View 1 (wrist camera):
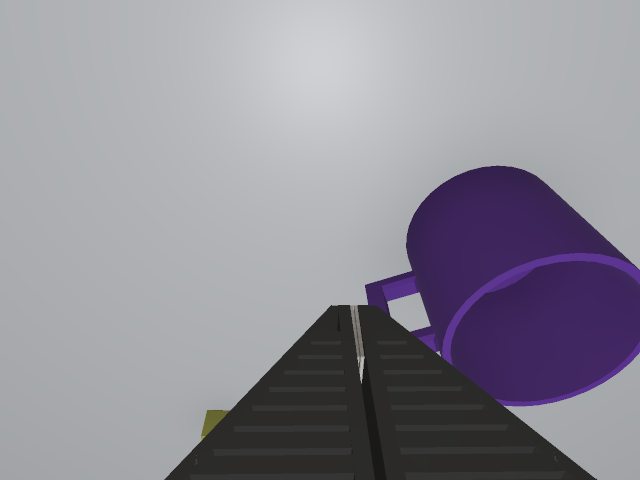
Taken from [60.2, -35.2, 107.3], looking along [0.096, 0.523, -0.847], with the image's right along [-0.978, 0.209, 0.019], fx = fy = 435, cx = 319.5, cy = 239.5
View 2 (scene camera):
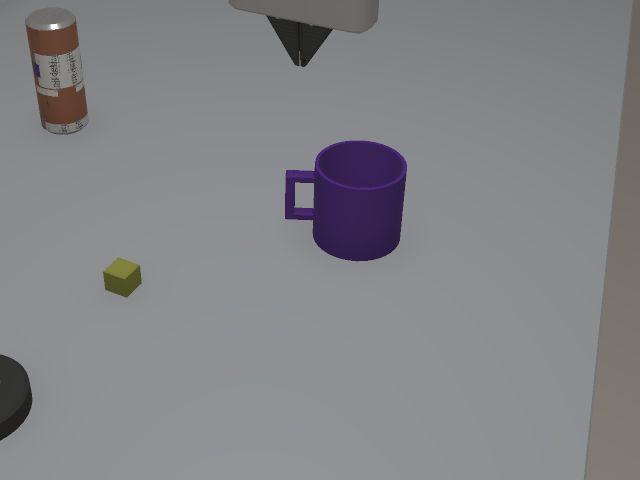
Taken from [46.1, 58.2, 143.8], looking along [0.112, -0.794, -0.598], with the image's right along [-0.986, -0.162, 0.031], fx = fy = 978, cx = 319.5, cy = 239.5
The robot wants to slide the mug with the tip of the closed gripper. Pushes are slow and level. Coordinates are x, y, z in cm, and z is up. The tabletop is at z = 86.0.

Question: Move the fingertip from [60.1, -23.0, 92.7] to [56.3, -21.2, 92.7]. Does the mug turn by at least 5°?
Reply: No.
